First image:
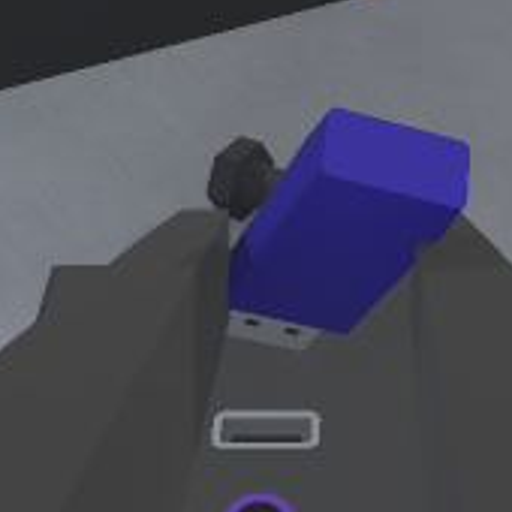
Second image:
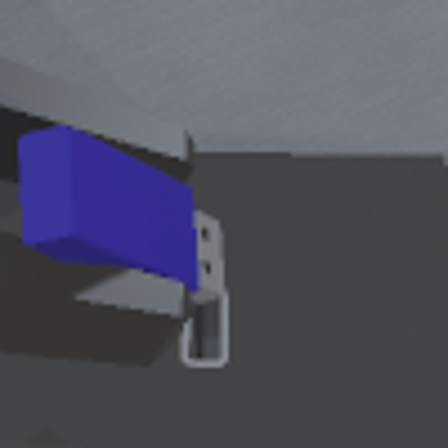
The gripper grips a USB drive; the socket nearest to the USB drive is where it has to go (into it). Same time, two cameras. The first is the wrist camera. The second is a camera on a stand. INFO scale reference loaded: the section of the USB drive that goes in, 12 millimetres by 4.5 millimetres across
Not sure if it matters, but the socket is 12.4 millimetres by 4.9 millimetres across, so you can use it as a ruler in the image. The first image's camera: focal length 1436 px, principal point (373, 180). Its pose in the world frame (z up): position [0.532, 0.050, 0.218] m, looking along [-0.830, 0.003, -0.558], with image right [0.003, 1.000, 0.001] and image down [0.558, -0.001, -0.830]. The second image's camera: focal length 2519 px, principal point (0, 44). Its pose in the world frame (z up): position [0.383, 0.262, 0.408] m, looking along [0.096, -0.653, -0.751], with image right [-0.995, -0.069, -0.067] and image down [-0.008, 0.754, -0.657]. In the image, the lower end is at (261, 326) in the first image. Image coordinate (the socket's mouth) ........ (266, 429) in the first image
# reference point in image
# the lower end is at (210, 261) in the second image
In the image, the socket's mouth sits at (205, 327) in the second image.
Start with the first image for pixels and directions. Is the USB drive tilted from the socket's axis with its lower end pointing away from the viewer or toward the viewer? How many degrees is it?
Away, 30°
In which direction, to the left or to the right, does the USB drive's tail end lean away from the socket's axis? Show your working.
Lower end at (261, 326)
30 mm back along its center line: (337, 233)
If it were straight, that would be at (250, 131)
The difference has a component of 78.4 px to the right
At about 8.64 px/mm, that's 78.4 / 8.64 = 9.1 mm
Its tail end leans asin(9.1 / 30) = 18° that way, so its lower end points to the left
=> Right
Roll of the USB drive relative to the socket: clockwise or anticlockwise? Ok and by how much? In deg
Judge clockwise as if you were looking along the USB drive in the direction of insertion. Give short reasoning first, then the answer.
Across its lower end, its midline runs from (217, 316) to (304, 336)
Matched to the socket, that would run from (217, 316) to (304, 336)
So it's rolled about 0°
=> 0°
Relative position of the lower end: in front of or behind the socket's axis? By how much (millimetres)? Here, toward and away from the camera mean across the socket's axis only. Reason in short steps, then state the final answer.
The first image: lower end at (261, 326), socket at (266, 429)
The second image: lower end at (210, 261), socket at (205, 327)
Let g be the gap along the axis, d the offset away from the first image's camera, and s the offset to the right in the first image
s ≈ 0.1 mm
In the first image it looks 13.3 mm out along the axis: 0.72 g + 0.69 d = 13.3
In the second image it looks 0.8 mm across the axis (right is positive): 1.0 d + 0.07 s = 0.8
Solving: g = 17.7 mm, d = 0.8 mm
=> Behind, 0.8 mm
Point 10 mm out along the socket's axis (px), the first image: (263, 374)
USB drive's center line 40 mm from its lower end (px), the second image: (78, 200)
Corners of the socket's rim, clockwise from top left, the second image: (190, 294), (221, 295), (220, 361), (188, 360)
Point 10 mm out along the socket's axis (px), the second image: (205, 290)
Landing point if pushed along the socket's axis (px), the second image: (210, 327)
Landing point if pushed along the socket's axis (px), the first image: (266, 425)
